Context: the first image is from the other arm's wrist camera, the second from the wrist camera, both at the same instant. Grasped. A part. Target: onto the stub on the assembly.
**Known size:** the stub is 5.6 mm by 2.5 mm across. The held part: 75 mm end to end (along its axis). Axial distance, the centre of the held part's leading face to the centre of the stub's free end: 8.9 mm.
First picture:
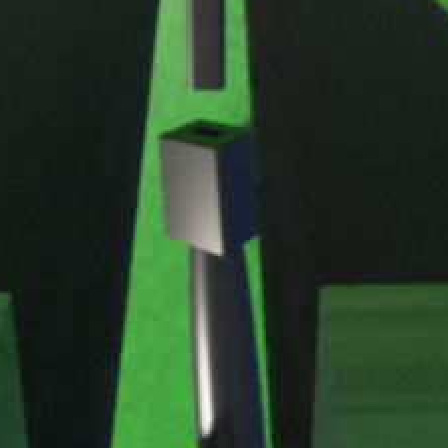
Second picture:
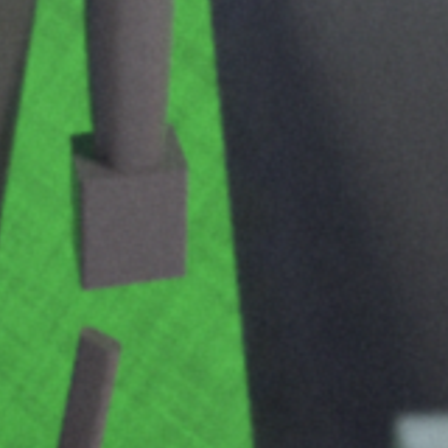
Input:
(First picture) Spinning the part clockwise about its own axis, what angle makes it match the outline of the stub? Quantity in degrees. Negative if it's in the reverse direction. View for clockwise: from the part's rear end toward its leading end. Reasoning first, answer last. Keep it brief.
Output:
Across its leading end, its midline runs from (177, 125) to (238, 138)
Matched to the stub, that would run from (165, 135) to (248, 128)
So it's rolled about 42° counterclockwise
=> 42
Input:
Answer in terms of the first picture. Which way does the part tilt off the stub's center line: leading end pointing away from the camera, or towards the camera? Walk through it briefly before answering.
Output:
Leading end at (207, 132)
30 mm back along its center line: (223, 336)
If it were straight, that would be at (208, 306)
The difference has a component of 34.8 px towards the camera
At about 5.14 px/mm, that's 34.8 / 5.14 = 6.8 mm
Its rear end leans asin(6.8 / 30) = 13° that way, so its leading end points away from the camera
=> away
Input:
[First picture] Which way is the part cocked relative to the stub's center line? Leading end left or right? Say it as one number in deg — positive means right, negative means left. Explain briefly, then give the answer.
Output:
Leading end at (207, 132)
30 mm back along its center line: (223, 336)
If it were straight, that would be at (208, 306)
The difference has a component of 14.2 px right
At about 6.6 px/mm, that's 14.2 / 6.6 = 2.2 mm
Its rear end leans asin(2.2 / 30) = 4° that way, so its leading end points left
=> -4
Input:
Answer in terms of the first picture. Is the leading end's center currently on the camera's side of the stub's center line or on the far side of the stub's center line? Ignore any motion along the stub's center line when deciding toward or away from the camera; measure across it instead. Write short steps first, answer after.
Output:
The first picture: leading end at (207, 132), stub at (206, 86)
The second picture: leading end at (127, 258), stub at (100, 338)
Let g be the gap along the axis, d the offset away from the first picture's camera, and s the offset to the right in the first picture
s ≈ 0.1 mm
In the first picture it looks 6.5 mm out along the axis: 0.88 g - 0.47 d = 6.5
In the second picture it looks 8.9 mm out along the axis: 0.83 g + 0.51 d + 0.25 s = 8.9
Solving: g = 8.9 mm, d = 2.9 mm
=> far side
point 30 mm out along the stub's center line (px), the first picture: (207, 270)
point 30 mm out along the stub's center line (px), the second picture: (149, 98)
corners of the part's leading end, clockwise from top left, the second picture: (70, 239), (170, 226), (187, 278), (81, 294)
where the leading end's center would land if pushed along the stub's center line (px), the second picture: (113, 326)
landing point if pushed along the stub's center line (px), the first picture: (206, 76)
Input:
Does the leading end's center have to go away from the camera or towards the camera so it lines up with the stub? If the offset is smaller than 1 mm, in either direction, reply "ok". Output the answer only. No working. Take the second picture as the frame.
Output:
towards
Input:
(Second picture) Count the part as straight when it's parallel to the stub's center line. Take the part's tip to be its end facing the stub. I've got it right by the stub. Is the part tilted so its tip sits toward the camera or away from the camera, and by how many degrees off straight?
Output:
Tip away from the camera, 10°
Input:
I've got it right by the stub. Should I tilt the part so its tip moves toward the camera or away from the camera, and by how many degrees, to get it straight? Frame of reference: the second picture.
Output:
Tip toward the camera, 10°
